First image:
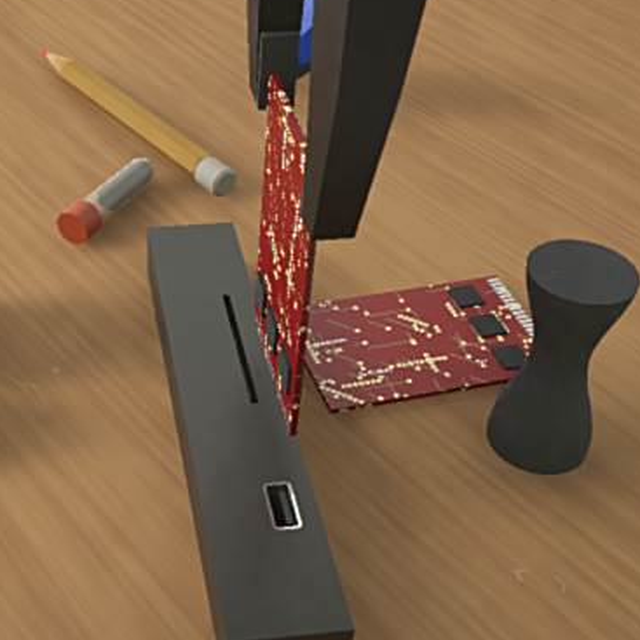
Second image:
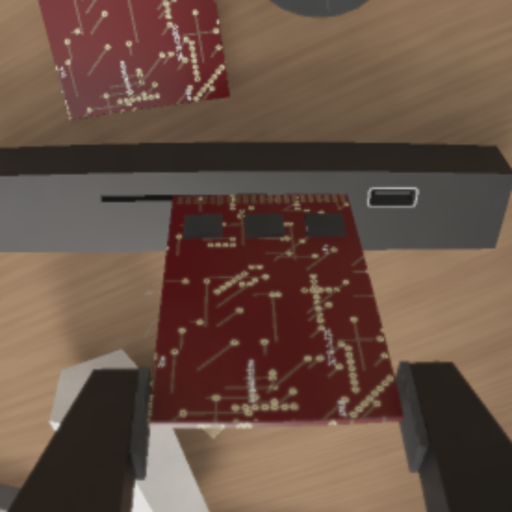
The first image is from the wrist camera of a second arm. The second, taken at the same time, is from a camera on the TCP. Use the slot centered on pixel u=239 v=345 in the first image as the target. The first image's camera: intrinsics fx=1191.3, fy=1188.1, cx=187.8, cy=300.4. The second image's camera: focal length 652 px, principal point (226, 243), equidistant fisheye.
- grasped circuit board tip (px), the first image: (273, 374)
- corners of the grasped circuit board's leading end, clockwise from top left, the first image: (254, 319), (260, 319), (296, 435), (289, 436)
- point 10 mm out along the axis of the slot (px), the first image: (241, 315)
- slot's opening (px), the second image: (183, 197)
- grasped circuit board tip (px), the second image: (260, 196)
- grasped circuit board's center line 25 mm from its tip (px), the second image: (265, 260)
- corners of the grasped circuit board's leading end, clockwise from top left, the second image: (173, 195), (346, 193), (345, 198), (174, 200)
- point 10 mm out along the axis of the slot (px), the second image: (181, 220)
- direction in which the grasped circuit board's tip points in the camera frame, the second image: [0.00, -0.61, 0.80]
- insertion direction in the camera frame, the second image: [0.00, -0.61, 0.80]
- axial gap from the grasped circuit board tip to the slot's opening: 7 mm
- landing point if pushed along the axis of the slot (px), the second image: (259, 181)
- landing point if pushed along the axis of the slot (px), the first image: (272, 395)
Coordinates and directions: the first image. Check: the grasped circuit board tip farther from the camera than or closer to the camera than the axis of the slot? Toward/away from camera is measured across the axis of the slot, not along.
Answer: closer
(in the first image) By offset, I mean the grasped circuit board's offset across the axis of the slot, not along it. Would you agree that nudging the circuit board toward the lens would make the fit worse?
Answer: Yes
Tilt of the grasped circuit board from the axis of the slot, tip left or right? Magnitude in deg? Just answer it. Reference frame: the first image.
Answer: 0.0°
